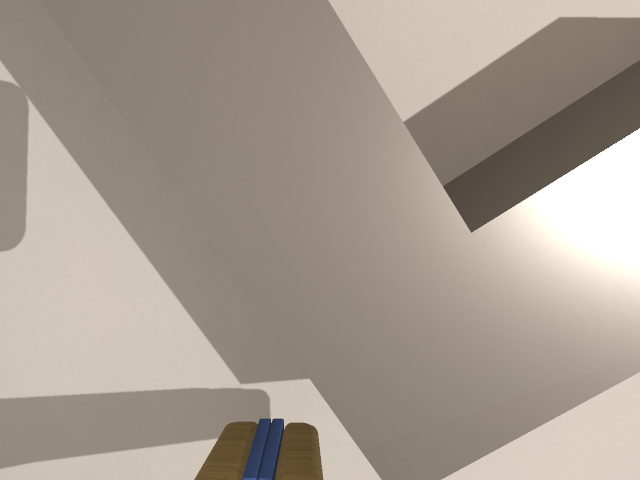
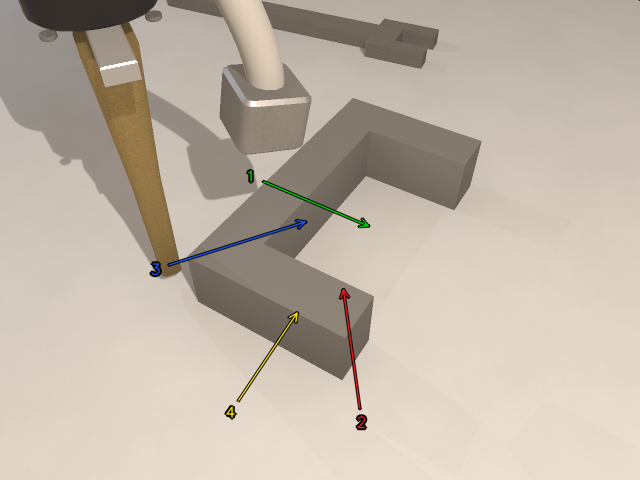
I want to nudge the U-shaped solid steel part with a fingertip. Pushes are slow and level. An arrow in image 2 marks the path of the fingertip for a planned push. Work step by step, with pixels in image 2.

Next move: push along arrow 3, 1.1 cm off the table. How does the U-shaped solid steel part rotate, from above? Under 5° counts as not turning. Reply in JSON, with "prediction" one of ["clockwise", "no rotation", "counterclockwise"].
Center of mass: (330, 208)
Path: (168, 264) to (305, 221)
Looking along the push, its line passes 0.1 cm left of the center of mass.
The fingertip meets that side 56° from head-on, so it slides along it, and the force ends up right of the center of mass.
That turns it counterclockwise.
Answer: {"prediction": "counterclockwise"}
